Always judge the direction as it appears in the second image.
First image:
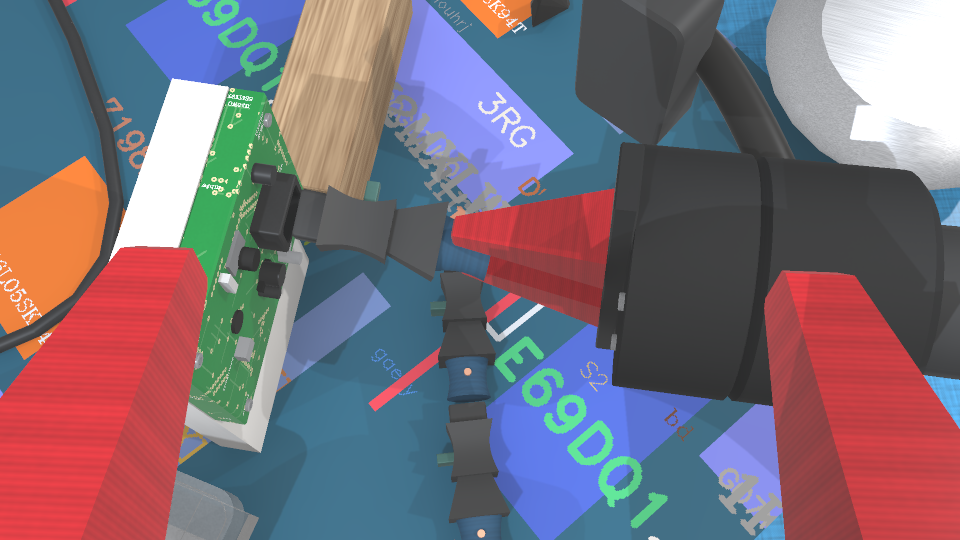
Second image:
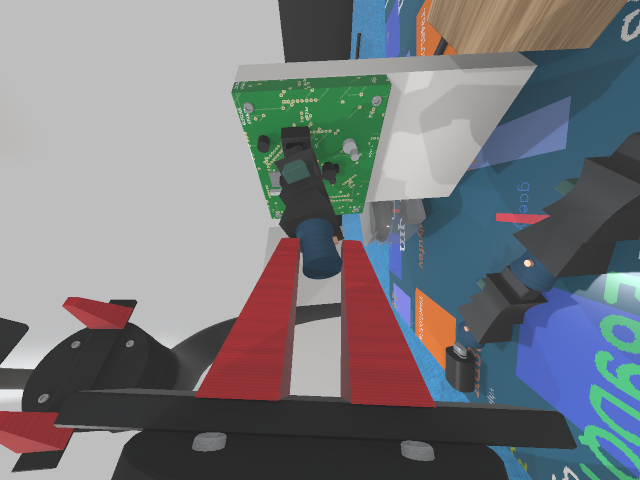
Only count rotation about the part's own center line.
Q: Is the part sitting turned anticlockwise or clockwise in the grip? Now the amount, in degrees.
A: 17 degrees anticlockwise
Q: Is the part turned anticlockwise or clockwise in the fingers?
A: anticlockwise
